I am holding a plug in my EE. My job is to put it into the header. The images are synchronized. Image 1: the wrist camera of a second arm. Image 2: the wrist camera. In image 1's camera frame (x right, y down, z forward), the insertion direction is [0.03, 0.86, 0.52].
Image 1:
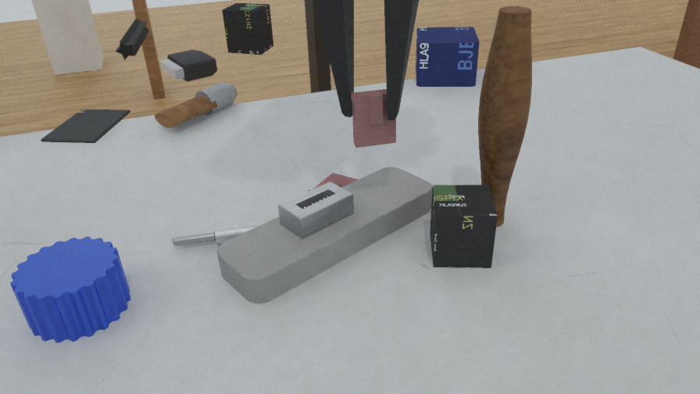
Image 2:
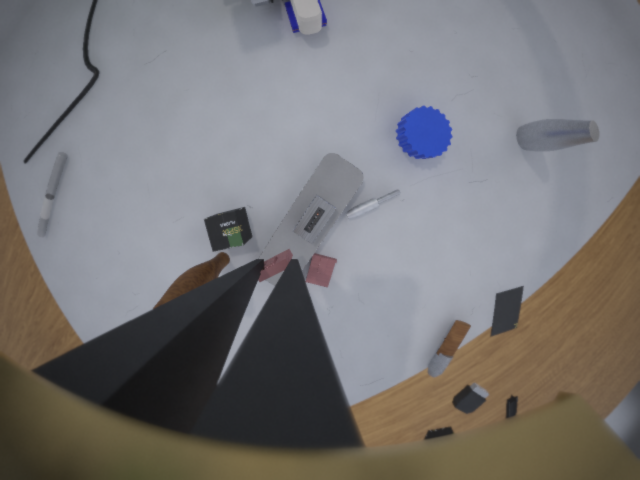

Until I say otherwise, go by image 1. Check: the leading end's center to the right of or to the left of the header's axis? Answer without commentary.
Right

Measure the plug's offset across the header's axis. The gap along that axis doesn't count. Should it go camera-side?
Yes.

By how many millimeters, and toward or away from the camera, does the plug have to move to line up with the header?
12.7 mm toward the camera.

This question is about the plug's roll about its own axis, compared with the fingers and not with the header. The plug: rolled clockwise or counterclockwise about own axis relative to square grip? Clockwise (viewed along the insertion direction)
Counterclockwise

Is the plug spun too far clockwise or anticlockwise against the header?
clockwise

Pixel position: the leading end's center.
(374, 143)

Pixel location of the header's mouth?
(316, 198)

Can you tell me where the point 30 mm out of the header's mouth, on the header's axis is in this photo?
(311, 132)

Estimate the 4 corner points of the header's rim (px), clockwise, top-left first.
(295, 204), (328, 189), (336, 193), (302, 209)

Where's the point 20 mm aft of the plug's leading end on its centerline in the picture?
(374, 97)

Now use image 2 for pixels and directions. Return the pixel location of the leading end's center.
(278, 258)

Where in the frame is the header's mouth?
(314, 220)

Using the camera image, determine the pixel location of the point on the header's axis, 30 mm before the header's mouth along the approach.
(313, 229)

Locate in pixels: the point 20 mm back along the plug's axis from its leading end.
(272, 269)

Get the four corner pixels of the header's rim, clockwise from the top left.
(318, 206), (325, 210), (309, 233), (303, 229)

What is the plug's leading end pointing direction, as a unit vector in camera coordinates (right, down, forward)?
[0.00, -0.23, 0.97]

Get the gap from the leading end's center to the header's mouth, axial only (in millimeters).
18.1 mm

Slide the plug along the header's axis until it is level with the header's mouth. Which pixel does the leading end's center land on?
(282, 249)

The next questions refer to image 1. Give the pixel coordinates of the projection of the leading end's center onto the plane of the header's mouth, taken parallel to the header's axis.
(375, 181)

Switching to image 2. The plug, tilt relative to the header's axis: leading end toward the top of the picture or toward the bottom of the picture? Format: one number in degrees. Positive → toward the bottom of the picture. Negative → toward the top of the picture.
0
